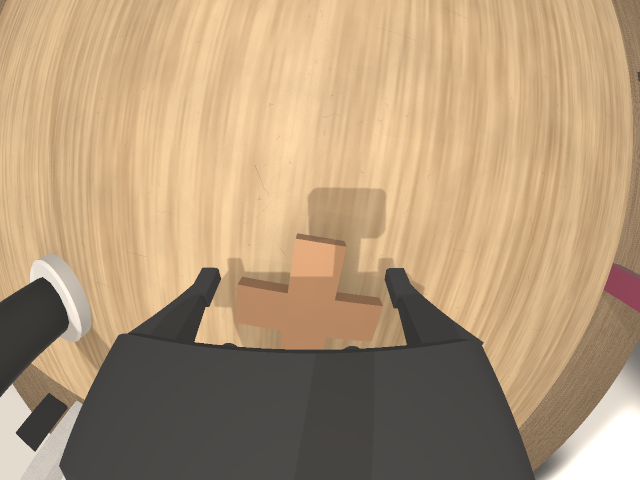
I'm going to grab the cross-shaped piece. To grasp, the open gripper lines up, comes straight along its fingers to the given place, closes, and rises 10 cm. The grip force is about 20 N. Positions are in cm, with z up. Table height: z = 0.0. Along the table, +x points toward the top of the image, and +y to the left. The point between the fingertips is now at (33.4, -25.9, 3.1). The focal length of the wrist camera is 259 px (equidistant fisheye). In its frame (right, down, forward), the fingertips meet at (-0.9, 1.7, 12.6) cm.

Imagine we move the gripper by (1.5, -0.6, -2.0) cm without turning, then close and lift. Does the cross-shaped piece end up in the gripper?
No
